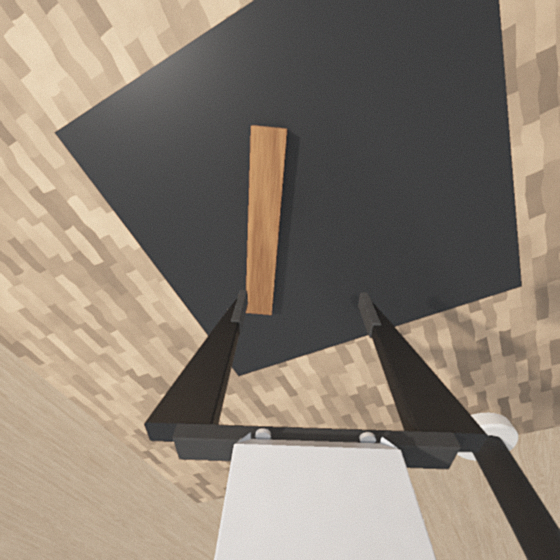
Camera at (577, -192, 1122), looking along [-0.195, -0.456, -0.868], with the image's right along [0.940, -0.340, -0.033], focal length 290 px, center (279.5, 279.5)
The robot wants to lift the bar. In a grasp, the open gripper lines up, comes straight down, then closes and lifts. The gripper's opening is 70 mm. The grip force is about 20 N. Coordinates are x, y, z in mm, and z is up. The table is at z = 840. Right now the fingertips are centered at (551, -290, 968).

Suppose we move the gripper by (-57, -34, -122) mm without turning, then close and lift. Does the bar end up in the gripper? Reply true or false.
true
